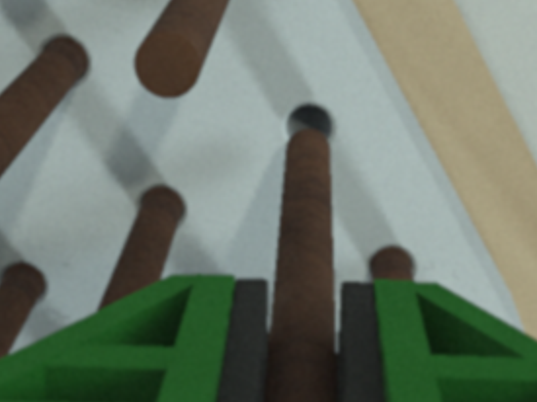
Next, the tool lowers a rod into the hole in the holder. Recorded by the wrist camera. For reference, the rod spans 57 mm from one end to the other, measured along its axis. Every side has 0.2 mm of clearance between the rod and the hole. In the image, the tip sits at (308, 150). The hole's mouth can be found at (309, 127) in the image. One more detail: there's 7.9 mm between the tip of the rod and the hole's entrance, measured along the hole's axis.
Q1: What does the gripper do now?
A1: It's lined up and straight, so guide it straight in.

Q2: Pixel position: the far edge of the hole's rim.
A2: (308, 150)

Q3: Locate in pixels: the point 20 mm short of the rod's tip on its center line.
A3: (306, 220)

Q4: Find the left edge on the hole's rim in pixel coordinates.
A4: (285, 126)

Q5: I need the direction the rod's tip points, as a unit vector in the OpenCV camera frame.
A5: [0.01, -0.43, 0.90]

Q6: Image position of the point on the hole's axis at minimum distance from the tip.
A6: (308, 149)

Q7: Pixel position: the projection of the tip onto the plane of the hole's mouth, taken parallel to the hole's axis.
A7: (308, 128)

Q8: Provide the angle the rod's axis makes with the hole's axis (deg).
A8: 0 degrees
